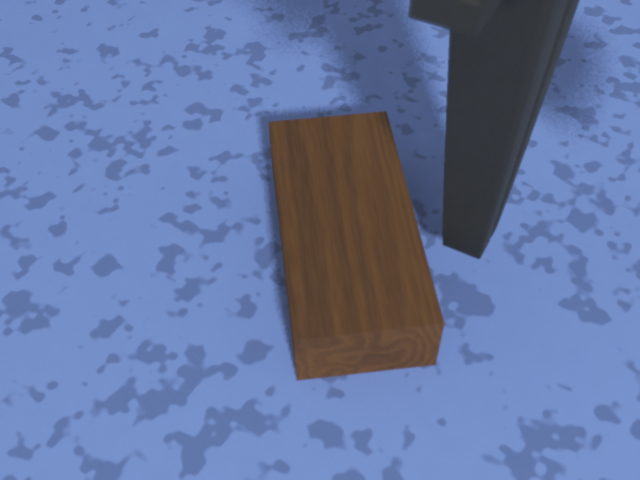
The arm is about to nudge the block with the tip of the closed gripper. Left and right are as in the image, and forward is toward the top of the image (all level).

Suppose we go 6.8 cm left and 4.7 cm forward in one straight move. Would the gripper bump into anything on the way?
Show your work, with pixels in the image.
Path of the gripper's tip: [469, 238] to [251, 133]
Height above the table: 1.1 cm to 1.1 cm
After 1.0 cm, a finger hits the block at [412, 213].
Answer: Yes
